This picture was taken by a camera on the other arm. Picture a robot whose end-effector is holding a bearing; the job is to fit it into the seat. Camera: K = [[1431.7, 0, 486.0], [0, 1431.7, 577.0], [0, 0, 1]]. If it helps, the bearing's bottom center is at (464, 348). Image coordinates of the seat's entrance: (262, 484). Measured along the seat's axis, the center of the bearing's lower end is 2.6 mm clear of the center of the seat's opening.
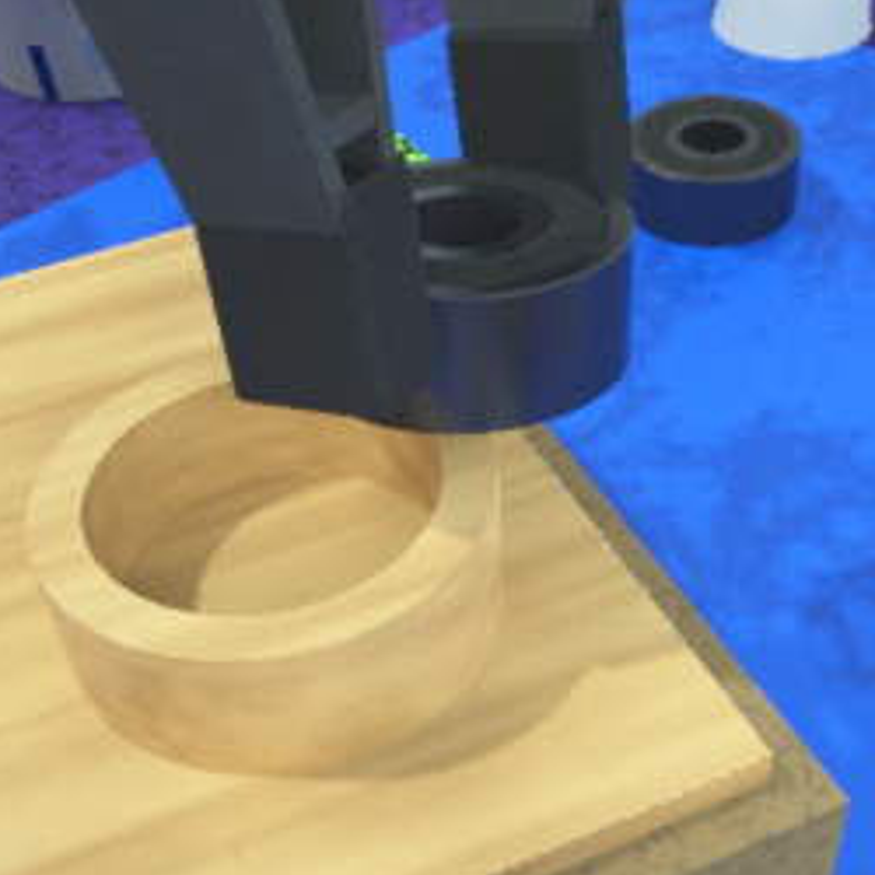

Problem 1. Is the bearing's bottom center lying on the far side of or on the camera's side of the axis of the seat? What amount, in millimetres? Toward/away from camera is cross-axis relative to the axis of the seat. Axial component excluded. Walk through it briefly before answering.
Bottom at (464, 348), seat at (262, 484)
Gap along the axis ≈ 2.6 mm
Pushed straight in, it lands at (466, 369)
Its miss has a component of 86.4 px away from the camera
Scale that way ≈ 6.39 px/mm
Offset = 86.4 / 6.39 = 13.5 mm
=> 13.5 mm to the far side
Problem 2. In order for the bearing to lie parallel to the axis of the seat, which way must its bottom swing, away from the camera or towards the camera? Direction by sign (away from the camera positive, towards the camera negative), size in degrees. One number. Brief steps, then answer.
Bottom at (464, 348)
10 mm back along its center line: (460, 256)
If it were straight, that would be at (458, 263)
The difference has a component of 8.2 px away from the camera
At about 5.79 px/mm, that's 8.2 / 5.79 = 1.4 mm
Its tail end leans asin(1.4 / 10) = 8° that way, so its bottom points towards the camera
=> 8
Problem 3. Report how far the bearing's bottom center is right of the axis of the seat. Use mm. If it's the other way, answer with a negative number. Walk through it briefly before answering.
Bottom at (464, 348), seat at (262, 484)
Gap along the axis ≈ 2.6 mm
Pushed straight in, it lands at (466, 369)
Its miss has a component of 217.0 px right
Scale that way ≈ 10.17 px/mm
Offset = 217.0 / 10.17 = 21.3 mm
=> 21.3
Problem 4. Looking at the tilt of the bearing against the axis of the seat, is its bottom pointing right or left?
left
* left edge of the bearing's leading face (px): (298, 363)
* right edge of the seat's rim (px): (441, 460)
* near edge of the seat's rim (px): (270, 613)
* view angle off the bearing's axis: 62°
